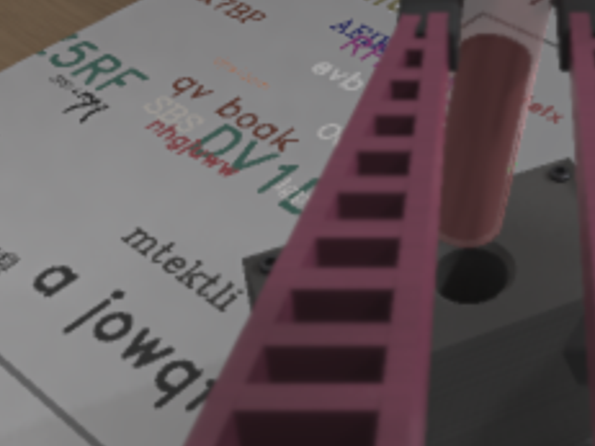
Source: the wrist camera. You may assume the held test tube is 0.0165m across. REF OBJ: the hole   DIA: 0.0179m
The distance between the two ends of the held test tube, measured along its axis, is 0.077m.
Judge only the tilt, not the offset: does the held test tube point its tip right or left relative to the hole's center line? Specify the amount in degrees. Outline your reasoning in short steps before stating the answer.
Tip at (461, 221)
50 mm back along its center line: (502, 24)
If it were straight, that would be at (455, 21)
The difference has a component of 46.3 px right
At about 5.39 px/mm, that's 46.3 / 5.39 = 8.6 mm
Its top leans asin(8.6 / 50) = 10° that way, so its tip points left
Final answer: Left, 10 degrees
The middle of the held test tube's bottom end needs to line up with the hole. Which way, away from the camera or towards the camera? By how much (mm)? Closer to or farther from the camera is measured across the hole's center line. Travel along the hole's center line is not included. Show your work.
Tip at (461, 221), hole at (469, 269)
Gap along the axis ≈ 28.8 mm
Pushed straight in, it lands at (464, 318)
Its miss has a component of 48.4 px towards the camera
Scale that way ≈ 3.32 px/mm
Offset = 48.4 / 3.32 = 14.6 mm
Final answer: Away, 14.6 mm
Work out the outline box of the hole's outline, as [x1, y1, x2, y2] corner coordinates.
[430, 242, 508, 299]
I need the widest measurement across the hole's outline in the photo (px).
78 px
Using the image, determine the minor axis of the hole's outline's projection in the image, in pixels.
57 px
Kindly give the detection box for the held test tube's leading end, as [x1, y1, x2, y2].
[425, 196, 496, 247]
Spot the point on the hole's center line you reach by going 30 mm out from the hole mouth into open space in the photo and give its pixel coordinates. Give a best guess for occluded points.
(467, 170)
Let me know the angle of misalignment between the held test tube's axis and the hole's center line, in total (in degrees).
10 degrees
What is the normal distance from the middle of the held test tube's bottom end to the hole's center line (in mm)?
14.6 mm
